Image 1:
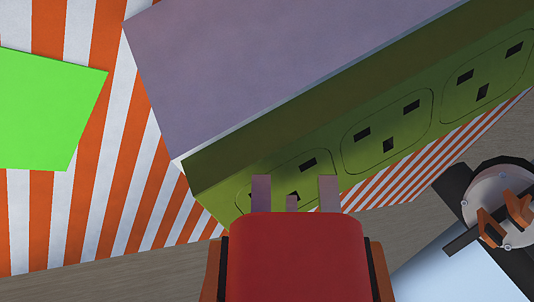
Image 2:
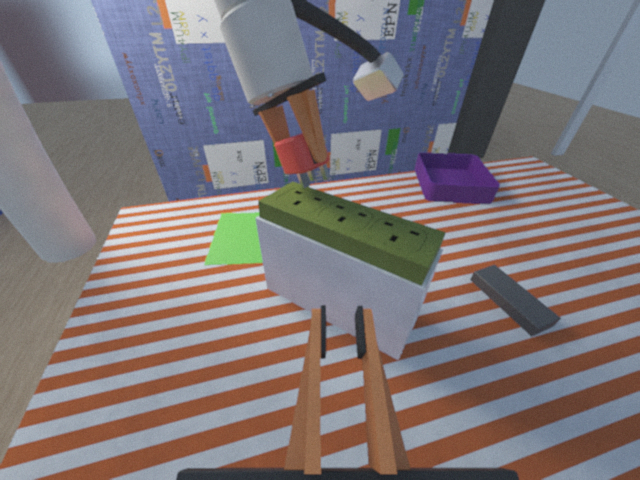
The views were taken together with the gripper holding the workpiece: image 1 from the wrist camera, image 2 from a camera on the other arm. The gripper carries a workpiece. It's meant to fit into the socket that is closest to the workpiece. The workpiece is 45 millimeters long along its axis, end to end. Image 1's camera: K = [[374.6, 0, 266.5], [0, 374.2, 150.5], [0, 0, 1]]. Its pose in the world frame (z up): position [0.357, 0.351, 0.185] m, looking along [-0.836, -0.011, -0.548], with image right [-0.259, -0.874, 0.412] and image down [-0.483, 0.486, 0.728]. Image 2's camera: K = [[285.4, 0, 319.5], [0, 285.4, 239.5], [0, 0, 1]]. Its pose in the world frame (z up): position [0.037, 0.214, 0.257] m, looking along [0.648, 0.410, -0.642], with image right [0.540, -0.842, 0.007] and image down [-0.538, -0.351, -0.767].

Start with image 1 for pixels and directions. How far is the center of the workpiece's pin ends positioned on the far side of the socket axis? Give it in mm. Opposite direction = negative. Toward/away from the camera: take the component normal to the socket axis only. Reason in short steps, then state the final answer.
Image 1: leading end at [292, 189], socket at [289, 189]
Image 2: leading end at [312, 183], socket at [302, 199]
Let g be the gap along the axis, d the offset away from image 1's camera, and s the offset to the right in image 1
s ≈ 1.0 mm
In image 1 it looks 0.5 mm out along the axis: 0.86 g + 0.51 d = 0.5
In image 2 it looks 14.8 mm out along the axis: 0.88 g - 0.39 d - 0.27 s = 14.8
Solving: g = 10.0 mm, d = -16.0 mm
Final answer: -16.0

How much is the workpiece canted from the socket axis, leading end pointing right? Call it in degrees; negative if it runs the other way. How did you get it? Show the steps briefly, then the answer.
Leading end at [292, 189]
30 mm back along its center line: [295, 275]
If it were straight, that would be at [334, 262]
The difference has a component of 39.8 px left
At about 3.22 px/mm, that's 39.8 / 3.22 = 12.4 mm
Its tail end leans asin(12.4 / 30) = 24° that way, so its leading end points right
Final answer: 24

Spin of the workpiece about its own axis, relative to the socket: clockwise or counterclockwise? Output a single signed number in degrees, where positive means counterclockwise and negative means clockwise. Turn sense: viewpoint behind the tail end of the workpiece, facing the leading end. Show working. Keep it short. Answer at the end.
Across its leading end, its midline runs from [252, 189] to [331, 189]
Matched to the socket, that would run from [254, 194] to [331, 184]
So it's rolled about 17° clockwise
Final answer: -17

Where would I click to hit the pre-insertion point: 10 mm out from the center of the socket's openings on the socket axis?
[300, 209]

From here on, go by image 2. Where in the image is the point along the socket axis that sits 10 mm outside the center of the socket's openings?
[302, 189]

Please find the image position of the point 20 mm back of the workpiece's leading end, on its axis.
[305, 163]

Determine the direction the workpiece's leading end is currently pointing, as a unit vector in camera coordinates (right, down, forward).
[0.31, 0.87, 0.38]

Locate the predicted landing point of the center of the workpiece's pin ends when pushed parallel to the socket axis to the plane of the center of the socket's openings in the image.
[312, 193]

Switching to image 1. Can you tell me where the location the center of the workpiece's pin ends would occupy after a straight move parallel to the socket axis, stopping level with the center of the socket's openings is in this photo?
[280, 169]
